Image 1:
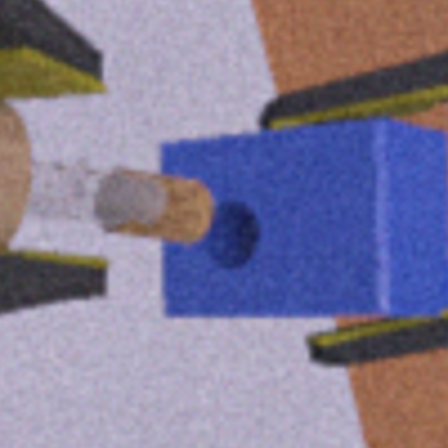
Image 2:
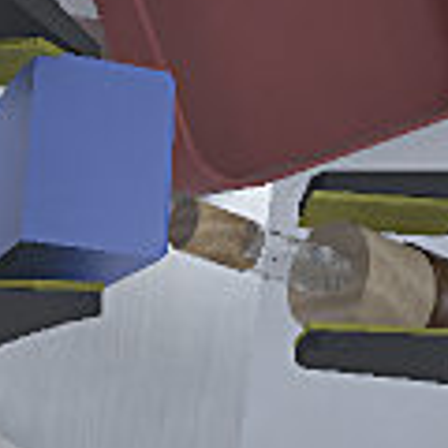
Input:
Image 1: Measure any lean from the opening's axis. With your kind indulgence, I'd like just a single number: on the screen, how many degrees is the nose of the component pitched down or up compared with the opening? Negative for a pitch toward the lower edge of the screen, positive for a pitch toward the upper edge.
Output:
-3°
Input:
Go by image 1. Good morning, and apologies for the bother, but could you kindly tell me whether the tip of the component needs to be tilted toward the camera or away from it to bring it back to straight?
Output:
Away
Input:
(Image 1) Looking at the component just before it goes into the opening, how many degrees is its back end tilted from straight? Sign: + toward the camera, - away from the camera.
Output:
-16°
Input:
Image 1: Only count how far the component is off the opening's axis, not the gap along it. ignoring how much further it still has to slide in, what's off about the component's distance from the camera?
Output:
it's too close
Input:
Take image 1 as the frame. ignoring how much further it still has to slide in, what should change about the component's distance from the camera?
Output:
make it farther
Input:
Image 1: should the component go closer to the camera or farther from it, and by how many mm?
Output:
farther from the camera, 1.0 mm
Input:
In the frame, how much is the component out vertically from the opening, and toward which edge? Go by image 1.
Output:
2.2 mm, toward the top edge
